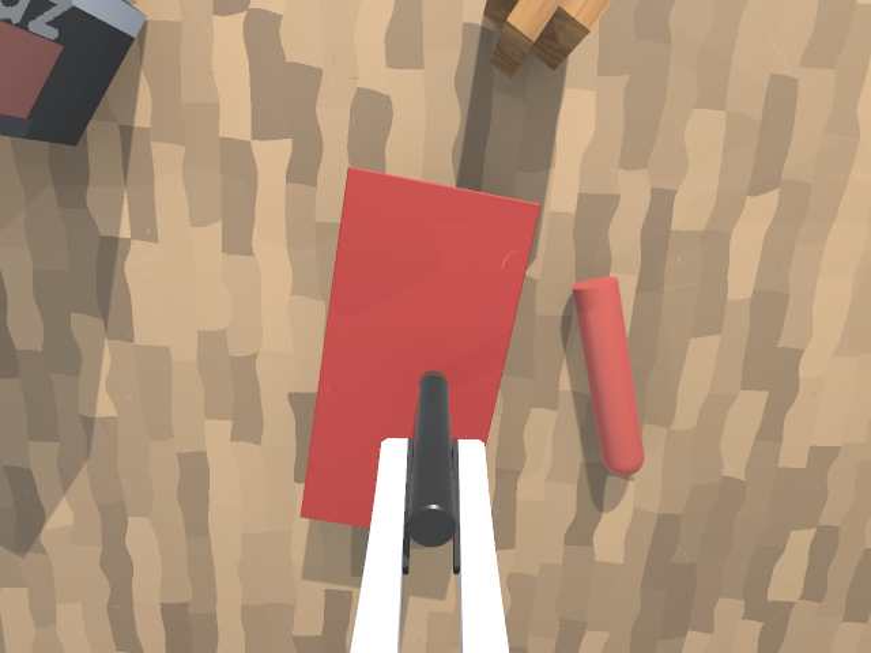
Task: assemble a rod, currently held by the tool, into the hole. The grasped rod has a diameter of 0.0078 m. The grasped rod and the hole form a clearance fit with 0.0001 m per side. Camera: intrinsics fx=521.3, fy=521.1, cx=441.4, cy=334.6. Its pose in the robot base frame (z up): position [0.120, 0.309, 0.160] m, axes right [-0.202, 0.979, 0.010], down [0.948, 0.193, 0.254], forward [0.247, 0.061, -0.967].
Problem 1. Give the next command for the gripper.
It's lined up and straight, so guide it straight in.
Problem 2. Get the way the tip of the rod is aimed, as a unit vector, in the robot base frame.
[0.00, 0.00, -1.00]
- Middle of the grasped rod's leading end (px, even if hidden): (433, 388)
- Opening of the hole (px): (433, 384)
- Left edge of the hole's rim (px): (419, 383)
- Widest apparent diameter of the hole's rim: 28 px
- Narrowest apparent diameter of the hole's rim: 27 px
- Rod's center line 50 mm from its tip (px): (432, 485)
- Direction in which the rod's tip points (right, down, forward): [-0.01, -0.26, 0.97]
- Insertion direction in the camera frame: [-0.01, -0.25, 0.97]
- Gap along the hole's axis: 3.2 mm
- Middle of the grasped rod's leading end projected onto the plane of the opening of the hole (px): (433, 384)
